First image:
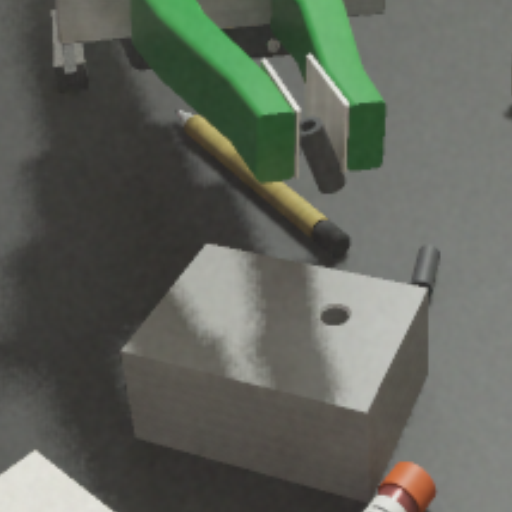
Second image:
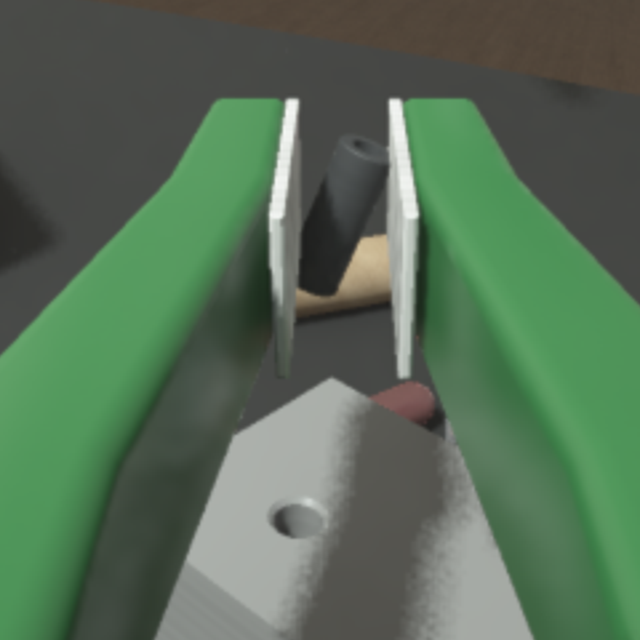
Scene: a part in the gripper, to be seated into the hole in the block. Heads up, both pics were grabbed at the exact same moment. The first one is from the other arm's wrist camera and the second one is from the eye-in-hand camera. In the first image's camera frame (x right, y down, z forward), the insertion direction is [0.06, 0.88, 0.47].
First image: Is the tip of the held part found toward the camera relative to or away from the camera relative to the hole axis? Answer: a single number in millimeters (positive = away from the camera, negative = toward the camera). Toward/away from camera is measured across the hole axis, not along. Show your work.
The first image: tip at (332, 184), hole at (334, 314)
The second image: tip at (310, 280), hole at (298, 517)
Let g be the gap along the axis, d the offset away from the first image's camera, and s the offset to the right in the first image
s ≈ 1.3 mm
In the first image it looks 33.7 mm out along the axis: 0.78 g + 0.63 d = 33.7
In the second image it looks 31.7 mm out along the axis: 0.72 g - 0.67 d + 0.18 s = 31.7
Solving: g = 43.4 mm, d = -0.3 mm
So: -0.3
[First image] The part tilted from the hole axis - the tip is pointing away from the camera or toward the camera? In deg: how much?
7° away
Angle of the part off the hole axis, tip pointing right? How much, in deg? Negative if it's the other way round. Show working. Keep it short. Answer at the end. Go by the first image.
Tip at (332, 184)
20 mm back along its center line: (308, 126)
If it were straight, that would be at (328, 118)
The difference has a component of 20.6 px left
At about 3.92 px/mm, that's 20.6 / 3.92 = 5.3 mm
Its top leans asin(5.3 / 20) = 15° that way, so its tip points right
So: 15
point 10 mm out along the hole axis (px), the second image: (302, 471)
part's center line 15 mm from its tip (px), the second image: (352, 184)
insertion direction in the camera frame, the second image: [-0.09, 0.93, 0.34]
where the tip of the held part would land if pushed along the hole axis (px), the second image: (290, 514)
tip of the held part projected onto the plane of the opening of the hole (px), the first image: (339, 314)
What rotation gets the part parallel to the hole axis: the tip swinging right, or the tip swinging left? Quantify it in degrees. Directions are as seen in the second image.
17° right
